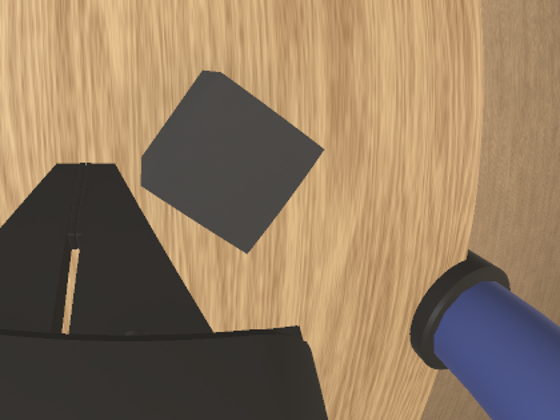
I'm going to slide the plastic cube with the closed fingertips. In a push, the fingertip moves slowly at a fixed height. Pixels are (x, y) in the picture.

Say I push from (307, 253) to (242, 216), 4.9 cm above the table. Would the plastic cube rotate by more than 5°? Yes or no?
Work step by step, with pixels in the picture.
In the picture, it goes mostly left.
The center of mass is at (223, 154). Projected to the push's height, it's at (232, 163).
The push's line passes below the center of mass.
Pushing left, below the center of mass, turns it clockwise.
Answer: Yes
